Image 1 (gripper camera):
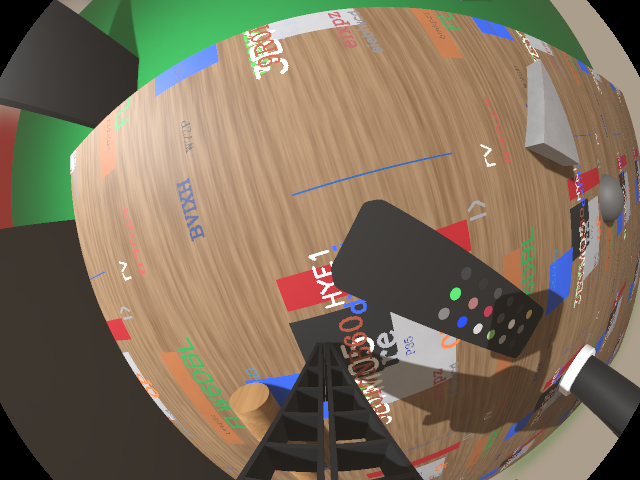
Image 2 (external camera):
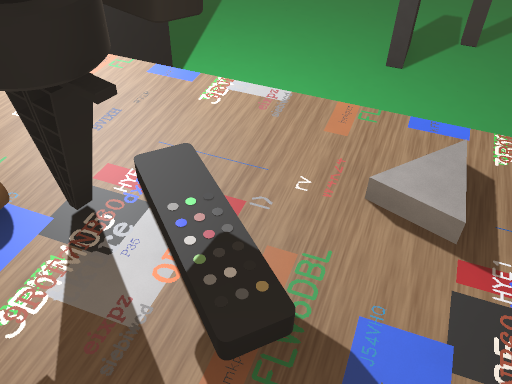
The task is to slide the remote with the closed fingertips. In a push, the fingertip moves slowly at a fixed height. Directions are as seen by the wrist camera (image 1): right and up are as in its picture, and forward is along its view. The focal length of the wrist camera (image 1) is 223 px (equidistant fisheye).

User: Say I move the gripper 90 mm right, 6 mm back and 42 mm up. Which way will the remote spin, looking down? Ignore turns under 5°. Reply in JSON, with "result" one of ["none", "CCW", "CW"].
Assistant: {"result": "CW"}
